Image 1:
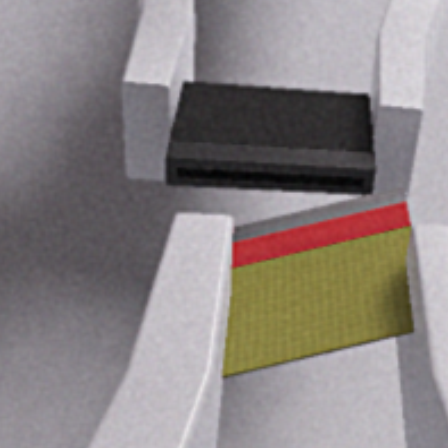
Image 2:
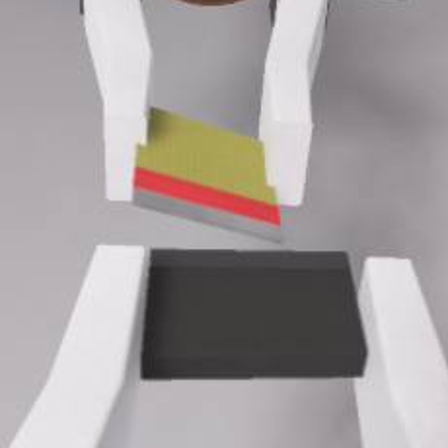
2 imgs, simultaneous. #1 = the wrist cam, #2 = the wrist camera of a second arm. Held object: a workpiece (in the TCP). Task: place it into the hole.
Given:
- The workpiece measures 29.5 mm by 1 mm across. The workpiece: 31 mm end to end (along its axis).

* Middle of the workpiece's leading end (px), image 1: (314, 210)
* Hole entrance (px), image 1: (271, 178)
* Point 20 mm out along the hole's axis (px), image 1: (266, 262)
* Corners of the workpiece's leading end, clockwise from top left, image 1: (225, 228), (401, 186), (403, 191), (227, 233)
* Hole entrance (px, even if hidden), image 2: (249, 261)
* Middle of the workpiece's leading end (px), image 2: (209, 223)
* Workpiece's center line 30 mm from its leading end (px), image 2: (206, 127)
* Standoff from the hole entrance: 8.9 mm
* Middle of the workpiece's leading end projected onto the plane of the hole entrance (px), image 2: (210, 255)
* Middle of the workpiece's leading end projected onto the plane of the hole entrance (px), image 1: (314, 175)
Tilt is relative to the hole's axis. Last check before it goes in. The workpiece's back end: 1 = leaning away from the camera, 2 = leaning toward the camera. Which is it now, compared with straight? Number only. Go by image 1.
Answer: 2
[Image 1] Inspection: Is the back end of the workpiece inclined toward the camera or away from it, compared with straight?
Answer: The back end is inclined 3° toward the camera.
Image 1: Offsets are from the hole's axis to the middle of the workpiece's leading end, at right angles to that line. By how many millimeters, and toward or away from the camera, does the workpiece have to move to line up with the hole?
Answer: 1.0 mm away from the camera.
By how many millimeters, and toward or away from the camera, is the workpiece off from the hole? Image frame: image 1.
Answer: 1.0 mm toward the camera.
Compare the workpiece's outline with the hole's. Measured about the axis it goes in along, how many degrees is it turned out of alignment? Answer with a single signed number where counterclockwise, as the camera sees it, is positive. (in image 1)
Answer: +19 degrees
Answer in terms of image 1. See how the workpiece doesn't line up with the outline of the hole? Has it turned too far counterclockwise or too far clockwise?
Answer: counterclockwise
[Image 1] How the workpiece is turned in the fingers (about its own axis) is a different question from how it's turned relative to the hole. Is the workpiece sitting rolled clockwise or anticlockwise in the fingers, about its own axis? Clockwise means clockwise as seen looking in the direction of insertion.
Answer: Anticlockwise
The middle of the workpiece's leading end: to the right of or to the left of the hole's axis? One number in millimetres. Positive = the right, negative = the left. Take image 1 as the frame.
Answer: 7.1
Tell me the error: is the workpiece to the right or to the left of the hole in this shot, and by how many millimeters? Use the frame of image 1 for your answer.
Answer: To the right, 7.1 millimeters
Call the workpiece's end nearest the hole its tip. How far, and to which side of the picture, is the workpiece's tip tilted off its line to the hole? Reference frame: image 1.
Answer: 2° to the left
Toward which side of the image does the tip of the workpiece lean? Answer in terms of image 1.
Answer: Left
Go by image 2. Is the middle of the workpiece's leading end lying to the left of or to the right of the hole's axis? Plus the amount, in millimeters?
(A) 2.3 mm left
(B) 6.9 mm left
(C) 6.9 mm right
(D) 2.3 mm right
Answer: B
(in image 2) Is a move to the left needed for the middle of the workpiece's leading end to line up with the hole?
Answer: No
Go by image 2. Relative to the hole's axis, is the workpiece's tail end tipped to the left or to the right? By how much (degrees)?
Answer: Left, 1°
